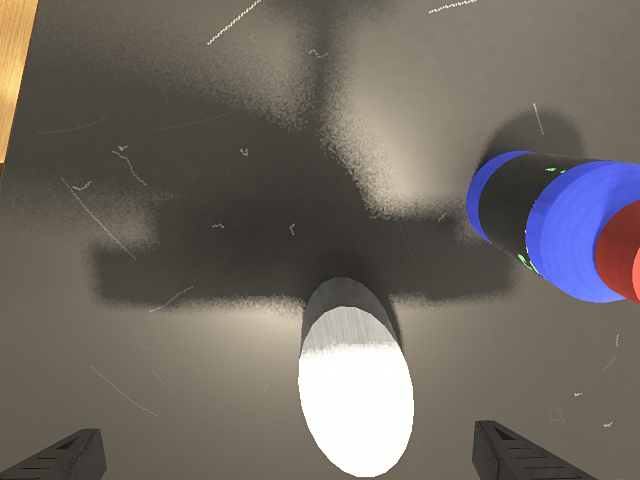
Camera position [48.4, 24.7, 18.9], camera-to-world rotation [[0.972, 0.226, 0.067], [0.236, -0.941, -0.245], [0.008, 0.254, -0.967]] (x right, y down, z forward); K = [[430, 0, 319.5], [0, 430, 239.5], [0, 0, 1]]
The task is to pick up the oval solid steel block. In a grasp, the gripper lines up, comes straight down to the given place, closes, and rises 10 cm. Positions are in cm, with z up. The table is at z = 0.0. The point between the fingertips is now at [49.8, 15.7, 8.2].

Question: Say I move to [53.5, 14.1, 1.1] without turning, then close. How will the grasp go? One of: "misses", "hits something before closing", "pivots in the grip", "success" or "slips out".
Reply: success

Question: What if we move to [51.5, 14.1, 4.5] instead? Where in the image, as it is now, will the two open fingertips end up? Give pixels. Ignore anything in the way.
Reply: [190, 421] and [469, 415]

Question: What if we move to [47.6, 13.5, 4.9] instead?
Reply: [80, 422] and [369, 416]

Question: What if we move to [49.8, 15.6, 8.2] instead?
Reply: [103, 452] and [471, 444]
